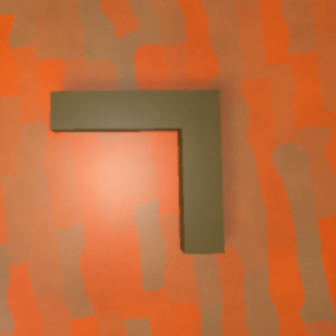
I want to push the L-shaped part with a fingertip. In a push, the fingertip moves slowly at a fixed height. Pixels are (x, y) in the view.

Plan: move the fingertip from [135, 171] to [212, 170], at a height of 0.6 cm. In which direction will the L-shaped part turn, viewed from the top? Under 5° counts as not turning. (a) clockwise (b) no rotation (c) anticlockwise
c
